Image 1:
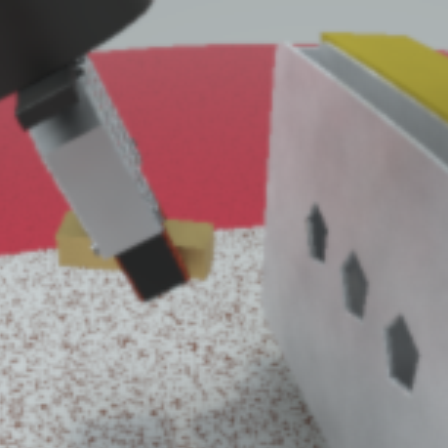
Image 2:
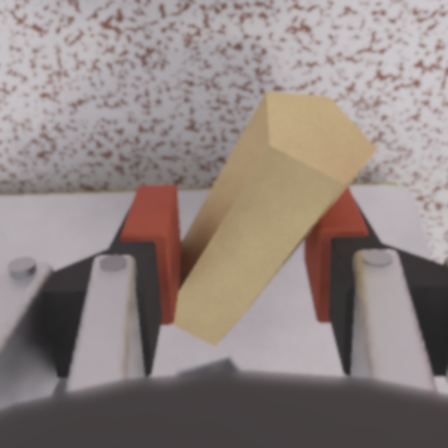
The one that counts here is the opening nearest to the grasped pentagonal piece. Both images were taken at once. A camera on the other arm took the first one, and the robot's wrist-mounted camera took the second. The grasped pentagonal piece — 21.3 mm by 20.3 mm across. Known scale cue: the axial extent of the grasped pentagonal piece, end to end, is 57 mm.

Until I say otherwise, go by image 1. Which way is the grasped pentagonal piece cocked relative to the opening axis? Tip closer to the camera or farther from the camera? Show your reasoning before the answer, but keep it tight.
If it were straight, the grasped pentagonal piece would be seen about 79° from end-on
It's seen about 99° from end-on
Its tail end leans 99 - 79 = 20° farther from the camera, so its tip points closer to the camera
So: closer
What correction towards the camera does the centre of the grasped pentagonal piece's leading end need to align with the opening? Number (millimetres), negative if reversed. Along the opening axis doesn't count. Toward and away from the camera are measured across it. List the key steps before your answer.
Image 1: tip at (209, 253), opening at (316, 235)
Image 2: tip at (201, 301), opening at (214, 396)
Let g be the gap along the axis, d the offset away from image 1's camera, and s the offset downward in image 1
s ≈ 3.0 mm
In image 1 it looks 39.5 mm out along the axis: 0.95 g + 0.32 d = 39.5
In image 2 it looks -0.5 mm across the axis (right is positive): 0.92 d - 0.38 s = -0.5
Solving: g = 41.3 mm, d = 0.7 mm
So: 0.7
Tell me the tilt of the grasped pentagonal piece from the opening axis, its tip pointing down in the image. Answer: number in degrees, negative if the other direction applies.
13
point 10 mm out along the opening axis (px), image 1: (291, 237)
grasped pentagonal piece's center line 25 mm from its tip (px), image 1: (144, 246)
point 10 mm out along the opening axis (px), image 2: (212, 379)
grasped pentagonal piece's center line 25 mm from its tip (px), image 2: (243, 240)
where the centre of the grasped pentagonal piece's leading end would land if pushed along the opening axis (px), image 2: (211, 386)
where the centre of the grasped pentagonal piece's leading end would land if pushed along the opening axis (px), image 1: (316, 242)
